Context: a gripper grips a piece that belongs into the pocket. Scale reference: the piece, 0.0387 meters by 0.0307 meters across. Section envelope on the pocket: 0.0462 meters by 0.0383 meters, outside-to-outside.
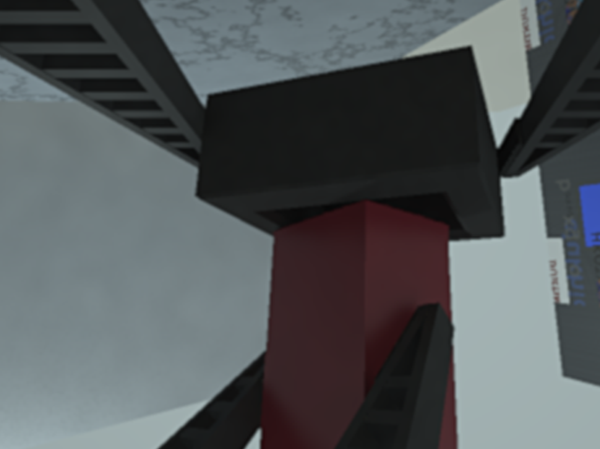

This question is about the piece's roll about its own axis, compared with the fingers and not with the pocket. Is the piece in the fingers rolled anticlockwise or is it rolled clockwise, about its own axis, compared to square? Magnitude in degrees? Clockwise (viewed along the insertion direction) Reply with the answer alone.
3° anticlockwise
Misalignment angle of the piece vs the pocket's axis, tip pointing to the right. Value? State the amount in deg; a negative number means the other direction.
0
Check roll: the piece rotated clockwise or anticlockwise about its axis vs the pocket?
Anticlockwise
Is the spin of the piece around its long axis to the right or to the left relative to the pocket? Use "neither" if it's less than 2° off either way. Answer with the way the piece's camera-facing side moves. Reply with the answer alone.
Left
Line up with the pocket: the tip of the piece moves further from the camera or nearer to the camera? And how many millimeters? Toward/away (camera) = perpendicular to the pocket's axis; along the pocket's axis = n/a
0.2 mm nearer
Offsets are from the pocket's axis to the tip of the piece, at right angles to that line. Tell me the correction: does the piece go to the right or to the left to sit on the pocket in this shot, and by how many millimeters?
To the right, 3.5 millimeters
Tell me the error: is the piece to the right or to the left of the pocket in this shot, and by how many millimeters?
To the left, 3.5 millimeters
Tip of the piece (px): [359, 225]
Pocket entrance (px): [371, 225]
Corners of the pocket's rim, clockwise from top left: [263, 213], [439, 195], [464, 235], [322, 246]
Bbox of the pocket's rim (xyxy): [263, 195, 464, 246]
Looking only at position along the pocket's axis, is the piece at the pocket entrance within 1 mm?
Yes
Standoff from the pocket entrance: 0.1 mm
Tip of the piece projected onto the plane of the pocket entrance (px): [359, 225]
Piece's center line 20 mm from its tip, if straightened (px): [358, 297]
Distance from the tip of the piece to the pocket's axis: 3.5 mm
